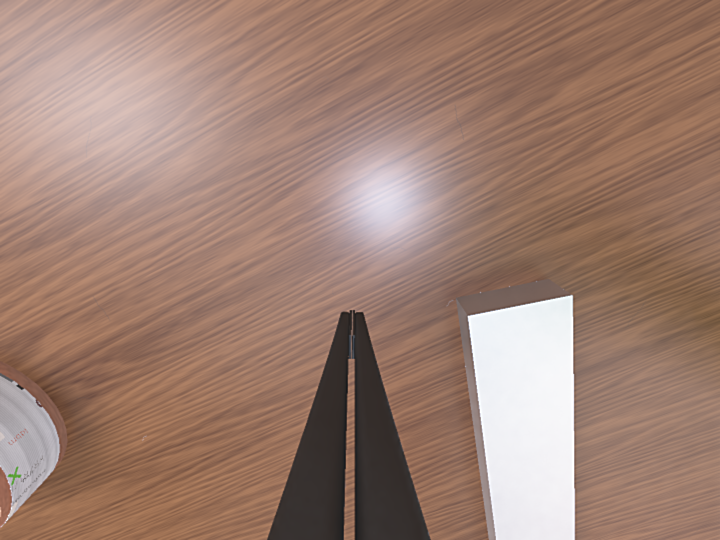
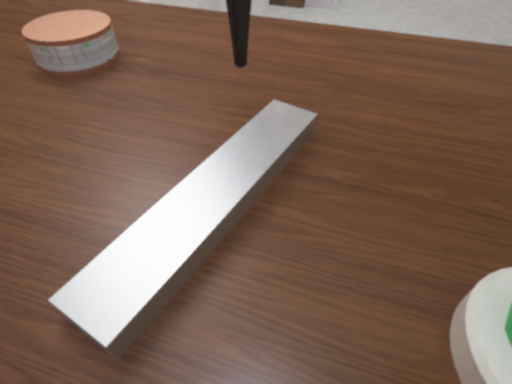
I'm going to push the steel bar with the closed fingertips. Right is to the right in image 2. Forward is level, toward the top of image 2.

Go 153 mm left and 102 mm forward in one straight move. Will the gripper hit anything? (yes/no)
yes
